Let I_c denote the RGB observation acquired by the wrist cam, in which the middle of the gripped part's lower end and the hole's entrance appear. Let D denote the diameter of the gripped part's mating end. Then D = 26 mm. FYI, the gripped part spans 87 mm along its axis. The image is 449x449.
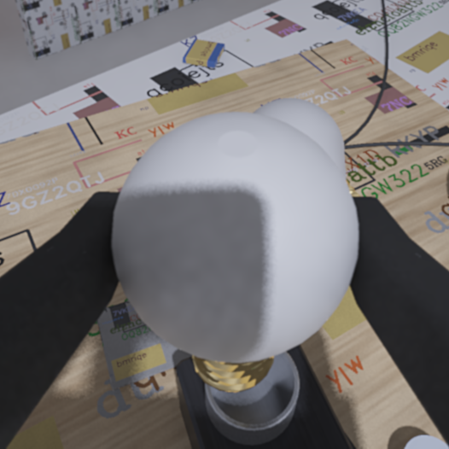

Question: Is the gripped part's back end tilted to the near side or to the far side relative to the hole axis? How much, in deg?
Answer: near side, 1°

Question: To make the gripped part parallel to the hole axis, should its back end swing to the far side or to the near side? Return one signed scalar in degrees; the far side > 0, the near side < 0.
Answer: 1

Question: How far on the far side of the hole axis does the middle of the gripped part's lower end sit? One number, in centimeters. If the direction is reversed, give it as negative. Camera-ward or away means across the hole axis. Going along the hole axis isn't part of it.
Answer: 0.31

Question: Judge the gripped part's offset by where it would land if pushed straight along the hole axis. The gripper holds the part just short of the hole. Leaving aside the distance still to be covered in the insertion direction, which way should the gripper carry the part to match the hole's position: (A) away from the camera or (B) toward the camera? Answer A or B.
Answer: B
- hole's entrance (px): (252, 379)
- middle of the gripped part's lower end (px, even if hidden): (233, 352)
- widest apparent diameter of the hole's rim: 86 px
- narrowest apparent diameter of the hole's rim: 83 px
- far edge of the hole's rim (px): (254, 339)
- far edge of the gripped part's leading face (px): (236, 317)
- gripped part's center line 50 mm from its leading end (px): (235, 255)
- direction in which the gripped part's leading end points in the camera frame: [-0.03, 0.75, 0.67]

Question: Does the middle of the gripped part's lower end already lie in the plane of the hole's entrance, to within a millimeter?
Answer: no
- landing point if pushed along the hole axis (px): (232, 368)
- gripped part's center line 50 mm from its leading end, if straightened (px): (238, 252)
